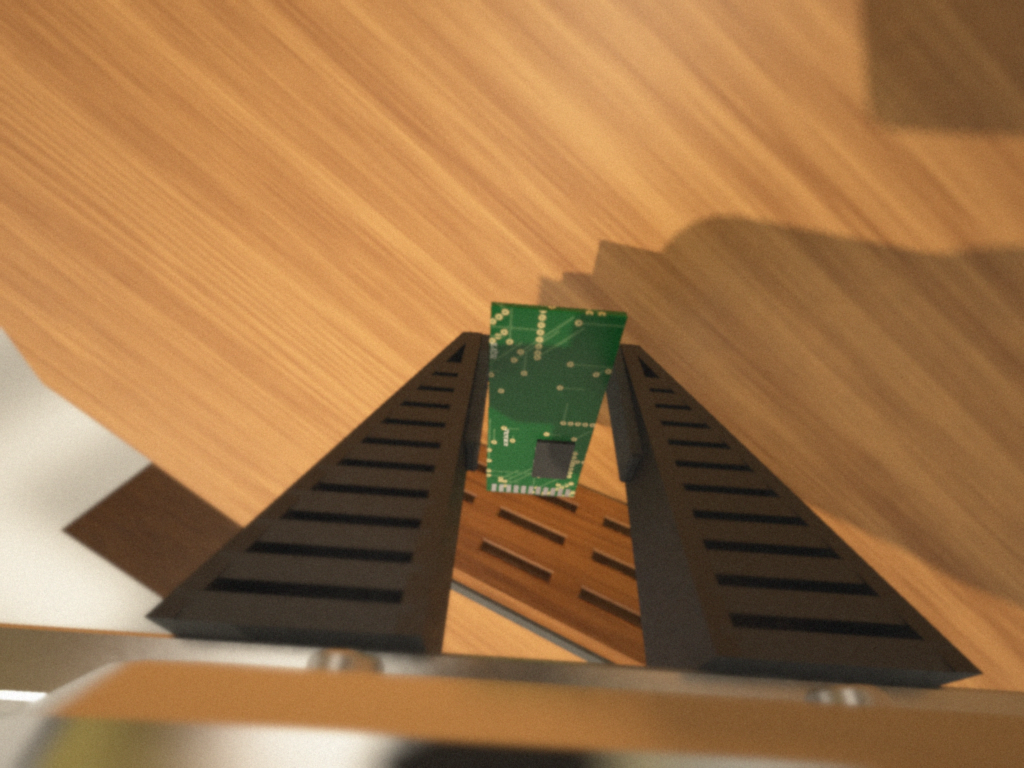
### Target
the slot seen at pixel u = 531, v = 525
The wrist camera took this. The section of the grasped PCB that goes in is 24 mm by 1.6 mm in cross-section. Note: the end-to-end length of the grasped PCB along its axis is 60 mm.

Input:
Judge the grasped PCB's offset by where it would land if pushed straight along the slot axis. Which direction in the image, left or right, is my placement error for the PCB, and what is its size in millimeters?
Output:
Left, 2.1 mm

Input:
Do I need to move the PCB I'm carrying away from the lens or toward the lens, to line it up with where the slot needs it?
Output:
I need to move it away from the lens.

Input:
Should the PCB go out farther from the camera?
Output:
Yes

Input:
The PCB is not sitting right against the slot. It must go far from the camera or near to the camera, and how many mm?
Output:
Far from the camera, by 10.9 mm.

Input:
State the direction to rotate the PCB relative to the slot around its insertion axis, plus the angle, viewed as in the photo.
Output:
clockwise, 22°
